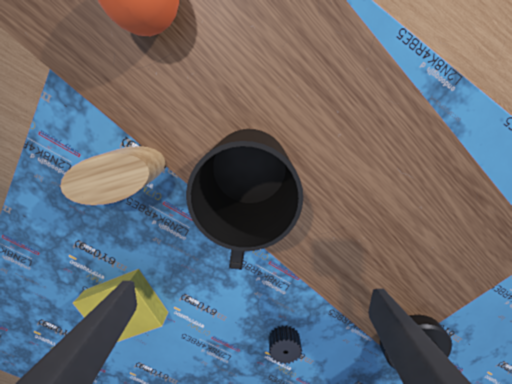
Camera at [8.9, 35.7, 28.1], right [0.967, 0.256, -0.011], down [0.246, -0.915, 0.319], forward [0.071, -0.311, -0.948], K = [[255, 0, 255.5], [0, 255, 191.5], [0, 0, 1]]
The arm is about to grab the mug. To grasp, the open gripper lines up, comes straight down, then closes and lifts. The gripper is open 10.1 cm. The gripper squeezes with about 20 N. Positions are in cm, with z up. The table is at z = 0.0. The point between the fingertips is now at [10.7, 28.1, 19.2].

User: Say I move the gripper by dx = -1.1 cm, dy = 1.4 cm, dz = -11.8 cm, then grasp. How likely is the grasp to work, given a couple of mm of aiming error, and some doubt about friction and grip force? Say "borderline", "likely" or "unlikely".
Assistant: likely
